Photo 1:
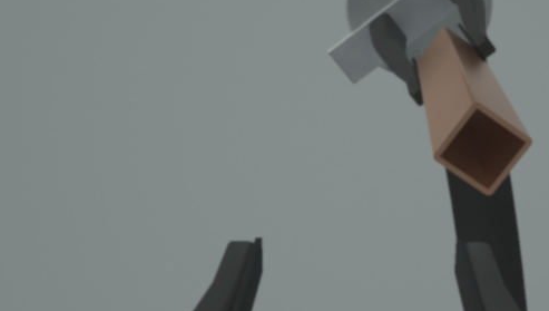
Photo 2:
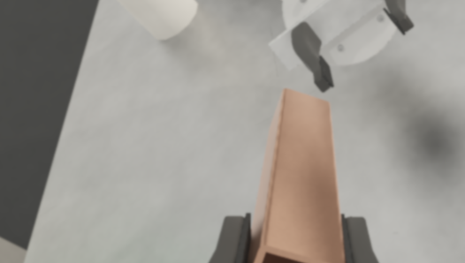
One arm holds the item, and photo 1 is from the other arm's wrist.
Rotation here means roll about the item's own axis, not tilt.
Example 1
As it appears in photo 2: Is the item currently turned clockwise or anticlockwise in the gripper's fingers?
clockwise
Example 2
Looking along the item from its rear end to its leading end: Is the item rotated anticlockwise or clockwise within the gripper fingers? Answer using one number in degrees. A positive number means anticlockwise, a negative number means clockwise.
-18
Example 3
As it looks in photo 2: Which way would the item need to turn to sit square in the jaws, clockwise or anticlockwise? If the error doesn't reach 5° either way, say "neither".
anticlockwise
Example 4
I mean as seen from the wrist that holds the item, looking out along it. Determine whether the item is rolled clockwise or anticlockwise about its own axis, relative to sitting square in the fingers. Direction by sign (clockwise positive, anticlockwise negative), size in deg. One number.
18
